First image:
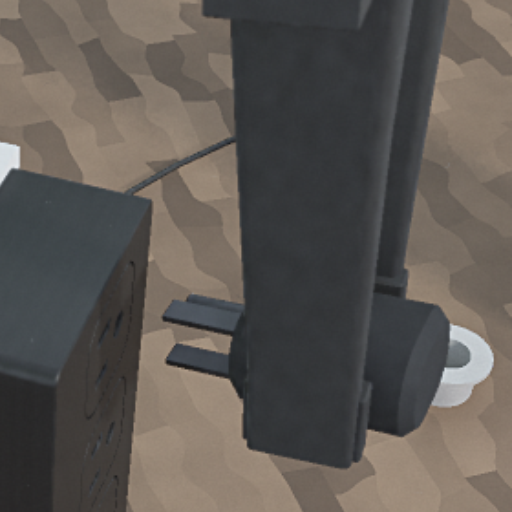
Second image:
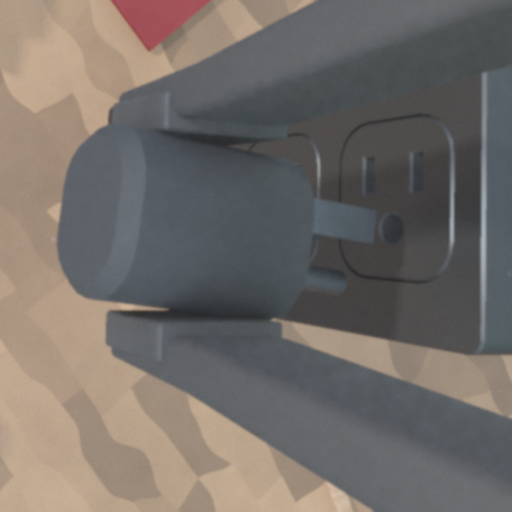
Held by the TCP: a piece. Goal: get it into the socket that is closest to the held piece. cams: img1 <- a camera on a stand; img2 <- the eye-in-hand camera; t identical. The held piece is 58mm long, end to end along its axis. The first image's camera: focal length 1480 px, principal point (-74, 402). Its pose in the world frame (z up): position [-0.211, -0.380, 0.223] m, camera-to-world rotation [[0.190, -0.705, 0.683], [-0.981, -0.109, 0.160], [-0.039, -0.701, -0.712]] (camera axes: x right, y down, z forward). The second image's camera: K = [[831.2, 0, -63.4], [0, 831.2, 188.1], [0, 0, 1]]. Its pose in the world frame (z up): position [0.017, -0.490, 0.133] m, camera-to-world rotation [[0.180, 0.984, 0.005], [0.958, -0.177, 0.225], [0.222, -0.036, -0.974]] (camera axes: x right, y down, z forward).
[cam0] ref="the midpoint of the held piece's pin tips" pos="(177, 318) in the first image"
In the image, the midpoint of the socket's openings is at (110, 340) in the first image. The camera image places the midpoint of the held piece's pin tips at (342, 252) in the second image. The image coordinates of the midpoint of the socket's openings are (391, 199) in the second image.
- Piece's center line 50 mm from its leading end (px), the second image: (125, 214)
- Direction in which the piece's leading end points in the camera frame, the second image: [0.92, 0.16, 0.35]

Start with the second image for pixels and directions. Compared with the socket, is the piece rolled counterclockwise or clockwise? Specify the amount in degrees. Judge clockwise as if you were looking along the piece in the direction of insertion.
Clockwise, 0.7°
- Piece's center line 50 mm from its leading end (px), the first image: (396, 366)

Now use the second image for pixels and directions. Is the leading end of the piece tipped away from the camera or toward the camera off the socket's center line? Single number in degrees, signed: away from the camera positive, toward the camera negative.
8.1

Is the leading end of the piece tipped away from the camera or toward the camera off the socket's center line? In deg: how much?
Away, 8.1°
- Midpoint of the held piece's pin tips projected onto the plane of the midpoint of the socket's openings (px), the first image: (125, 305)

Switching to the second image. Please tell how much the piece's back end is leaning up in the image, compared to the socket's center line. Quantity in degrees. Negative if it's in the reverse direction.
6.4

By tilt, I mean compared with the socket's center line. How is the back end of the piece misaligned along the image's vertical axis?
Tilted up
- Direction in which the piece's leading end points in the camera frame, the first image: [-0.85, -0.23, 0.47]

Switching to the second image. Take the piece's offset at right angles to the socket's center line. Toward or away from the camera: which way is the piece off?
Toward the camera

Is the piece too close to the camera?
Yes.
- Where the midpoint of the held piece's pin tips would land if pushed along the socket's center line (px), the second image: (396, 254)
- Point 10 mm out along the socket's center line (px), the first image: (152, 351)
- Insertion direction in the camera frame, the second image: [0.97, 0.04, 0.22]

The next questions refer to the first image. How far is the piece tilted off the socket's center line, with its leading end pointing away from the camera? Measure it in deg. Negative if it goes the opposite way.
10.1

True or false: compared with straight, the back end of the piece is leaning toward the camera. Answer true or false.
true
